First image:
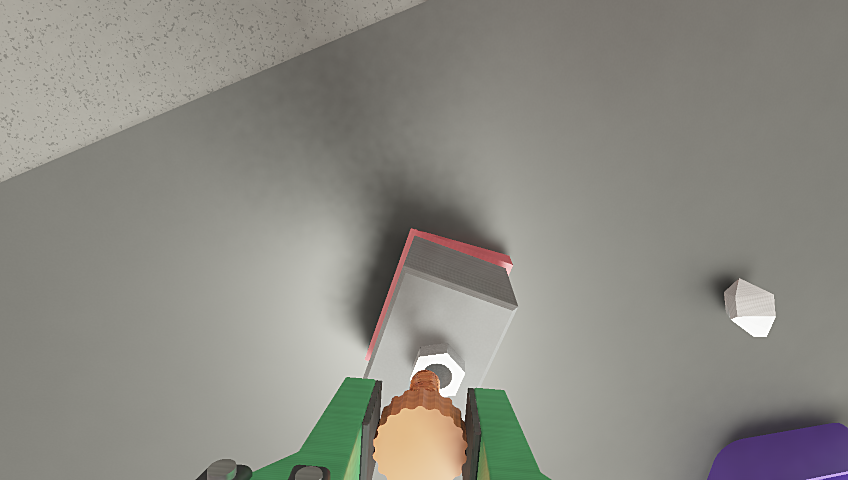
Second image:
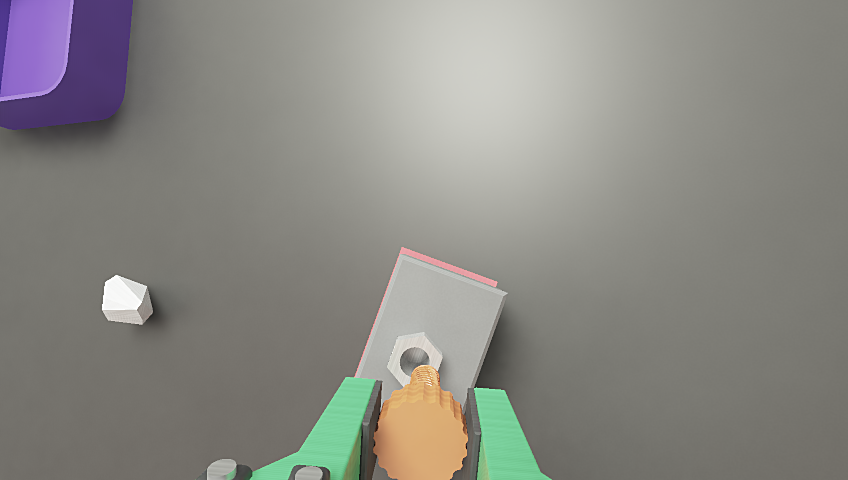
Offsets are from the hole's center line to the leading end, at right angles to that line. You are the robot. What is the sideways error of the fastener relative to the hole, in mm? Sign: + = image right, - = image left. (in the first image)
-4.0 mm

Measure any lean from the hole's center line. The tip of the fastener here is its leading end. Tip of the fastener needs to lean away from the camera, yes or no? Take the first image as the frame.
No

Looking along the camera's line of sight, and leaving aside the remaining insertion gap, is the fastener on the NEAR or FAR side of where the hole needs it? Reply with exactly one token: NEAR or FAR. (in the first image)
NEAR

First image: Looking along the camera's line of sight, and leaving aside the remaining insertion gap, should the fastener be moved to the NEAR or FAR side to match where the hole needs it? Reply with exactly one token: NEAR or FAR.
FAR

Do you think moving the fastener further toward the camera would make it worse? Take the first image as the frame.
Yes
